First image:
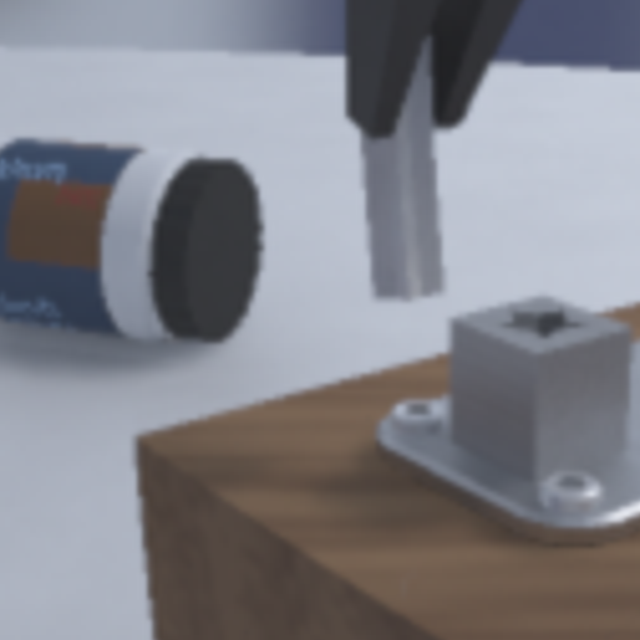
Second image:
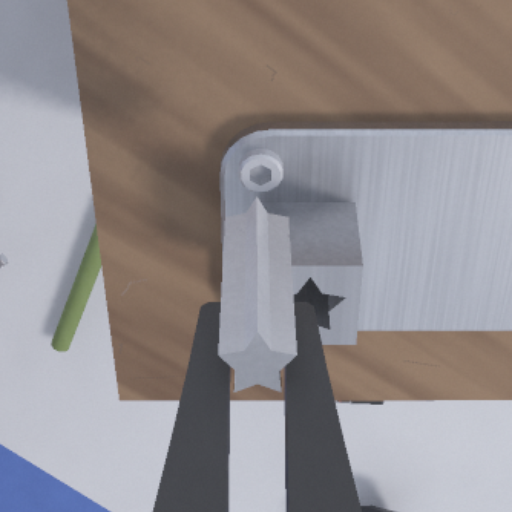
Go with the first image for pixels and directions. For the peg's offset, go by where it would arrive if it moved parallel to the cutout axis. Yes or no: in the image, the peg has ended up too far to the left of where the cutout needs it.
Yes
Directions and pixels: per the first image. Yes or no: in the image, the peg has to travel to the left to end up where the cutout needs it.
No
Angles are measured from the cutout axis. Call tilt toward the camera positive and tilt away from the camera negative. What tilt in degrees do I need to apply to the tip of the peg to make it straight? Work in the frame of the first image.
-7°
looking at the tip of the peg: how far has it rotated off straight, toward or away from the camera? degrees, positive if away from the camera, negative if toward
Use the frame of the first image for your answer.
-7°
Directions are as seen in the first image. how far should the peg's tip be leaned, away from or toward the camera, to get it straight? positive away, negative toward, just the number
+7°
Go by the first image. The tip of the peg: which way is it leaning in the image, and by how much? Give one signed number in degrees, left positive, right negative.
-6°
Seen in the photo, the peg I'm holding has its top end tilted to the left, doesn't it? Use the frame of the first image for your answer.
Yes
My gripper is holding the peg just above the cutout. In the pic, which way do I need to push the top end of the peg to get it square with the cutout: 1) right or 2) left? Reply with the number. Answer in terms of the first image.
1
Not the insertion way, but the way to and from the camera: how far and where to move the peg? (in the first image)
6.0 mm closer to the camera
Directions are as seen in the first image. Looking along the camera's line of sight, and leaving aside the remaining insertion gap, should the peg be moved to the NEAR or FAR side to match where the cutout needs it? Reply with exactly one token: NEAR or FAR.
NEAR
